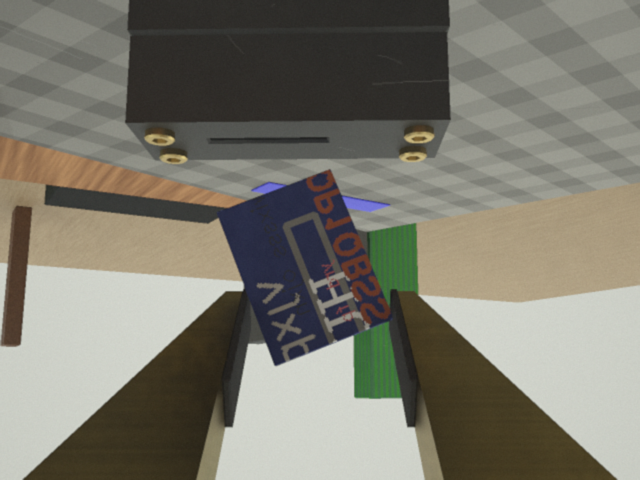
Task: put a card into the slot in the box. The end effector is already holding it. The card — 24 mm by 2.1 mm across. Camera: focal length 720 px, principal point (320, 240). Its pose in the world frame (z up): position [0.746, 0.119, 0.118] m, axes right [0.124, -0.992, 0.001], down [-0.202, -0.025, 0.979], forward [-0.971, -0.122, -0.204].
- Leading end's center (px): (273, 191)
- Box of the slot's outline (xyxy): [208, 138, 326, 143]
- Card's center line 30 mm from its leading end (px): (330, 332)
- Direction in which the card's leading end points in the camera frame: [-0.37, -0.90, 0.22]
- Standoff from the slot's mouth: 12.4 mm
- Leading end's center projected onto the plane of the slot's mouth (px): (274, 132)
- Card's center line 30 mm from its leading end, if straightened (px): (271, 344)
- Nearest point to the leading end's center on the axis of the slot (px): (267, 198)
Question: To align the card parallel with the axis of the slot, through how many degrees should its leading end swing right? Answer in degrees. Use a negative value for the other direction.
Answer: 22
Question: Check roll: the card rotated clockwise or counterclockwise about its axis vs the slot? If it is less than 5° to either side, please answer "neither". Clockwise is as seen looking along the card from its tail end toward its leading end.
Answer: neither
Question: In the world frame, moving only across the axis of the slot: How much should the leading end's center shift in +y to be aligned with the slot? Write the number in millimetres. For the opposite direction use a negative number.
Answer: 1.0
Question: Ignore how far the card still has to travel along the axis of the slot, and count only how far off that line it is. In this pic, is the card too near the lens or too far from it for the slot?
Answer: Too near
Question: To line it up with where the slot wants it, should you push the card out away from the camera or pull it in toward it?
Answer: Push out
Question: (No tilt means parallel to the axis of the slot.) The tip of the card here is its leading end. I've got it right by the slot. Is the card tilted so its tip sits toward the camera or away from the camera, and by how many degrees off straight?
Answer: Tip away from the camera, 4°
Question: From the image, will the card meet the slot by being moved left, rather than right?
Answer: Yes
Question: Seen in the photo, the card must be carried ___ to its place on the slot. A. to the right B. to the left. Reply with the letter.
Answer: B
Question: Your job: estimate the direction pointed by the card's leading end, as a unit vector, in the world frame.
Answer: [-0.08, 0.36, -0.93]
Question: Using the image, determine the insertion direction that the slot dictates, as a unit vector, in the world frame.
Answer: [0.00, 0.00, -1.00]
